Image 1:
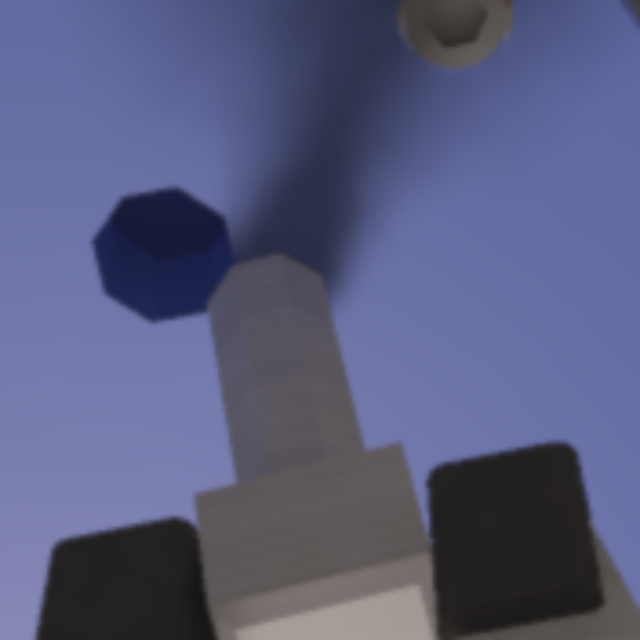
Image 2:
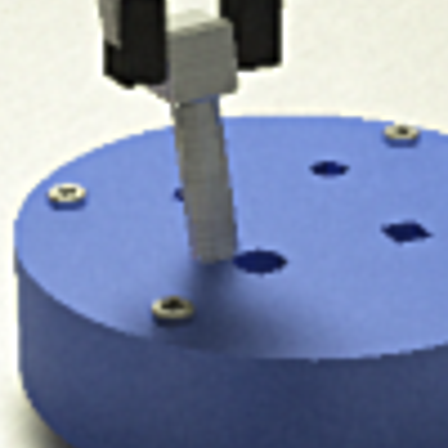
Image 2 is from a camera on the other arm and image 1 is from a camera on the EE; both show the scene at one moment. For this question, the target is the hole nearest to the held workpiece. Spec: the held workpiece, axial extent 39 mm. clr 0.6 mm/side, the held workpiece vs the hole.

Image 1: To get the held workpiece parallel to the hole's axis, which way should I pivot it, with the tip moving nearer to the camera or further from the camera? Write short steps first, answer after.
If it were straight, the held workpiece would be seen about 21° from end-on
It's seen about 28° from end-on
Its back end leans 28 - 21 = 7° further from the camera, so its tip points nearer to the camera
Answer: Further
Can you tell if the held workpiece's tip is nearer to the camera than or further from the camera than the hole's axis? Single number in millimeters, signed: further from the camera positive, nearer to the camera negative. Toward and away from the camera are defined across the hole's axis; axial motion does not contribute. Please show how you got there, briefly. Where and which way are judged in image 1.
Image 1: tip at (269, 310), hole at (164, 255)
Image 2: tip at (215, 252), hole at (259, 261)
Let g be the gap along the axis, d the offset away from image 1's camera, and s the offset to the right in image 1
s ≈ 6.8 mm
In image 1 it looks 2.5 mm out along the axis: 0.34 g + 0.94 d - 0.06 s = 2.5
In image 2 it looks 1.4 mm out along the axis: 0.9 g + 0.44 d - 0.08 s = 1.4
Solving: g = 0.8 mm, d = 2.8 mm
Answer: 2.8
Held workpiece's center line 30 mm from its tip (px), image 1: (326, 580)
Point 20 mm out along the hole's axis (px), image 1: (148, 379)
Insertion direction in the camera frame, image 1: [-0.02, -0.44, 0.90]
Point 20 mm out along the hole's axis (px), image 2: (260, 146)
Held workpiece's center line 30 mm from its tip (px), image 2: (190, 73)
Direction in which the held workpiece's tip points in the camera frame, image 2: [0.13, 0.95, 0.30]
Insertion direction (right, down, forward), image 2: [0.00, 0.92, 0.39]
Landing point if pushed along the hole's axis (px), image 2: (215, 257)
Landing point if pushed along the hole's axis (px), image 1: (269, 306)
